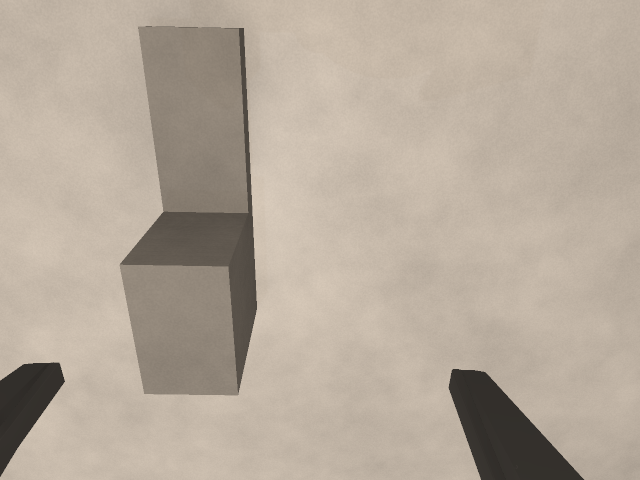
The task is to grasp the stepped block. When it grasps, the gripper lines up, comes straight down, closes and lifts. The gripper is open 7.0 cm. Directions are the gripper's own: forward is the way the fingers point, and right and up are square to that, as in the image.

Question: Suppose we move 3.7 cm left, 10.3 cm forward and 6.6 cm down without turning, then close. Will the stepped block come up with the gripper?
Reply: Yes.

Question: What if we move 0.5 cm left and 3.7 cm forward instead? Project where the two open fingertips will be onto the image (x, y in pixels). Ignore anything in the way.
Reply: (115, 271) and (391, 276)

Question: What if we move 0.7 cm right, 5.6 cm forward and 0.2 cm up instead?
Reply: (184, 233) and (424, 238)

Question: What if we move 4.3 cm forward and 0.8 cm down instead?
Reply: (149, 283) and (405, 288)

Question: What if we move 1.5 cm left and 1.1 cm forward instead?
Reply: (18, 332) and (364, 338)

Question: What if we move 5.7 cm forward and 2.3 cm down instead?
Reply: (170, 303) and (392, 307)
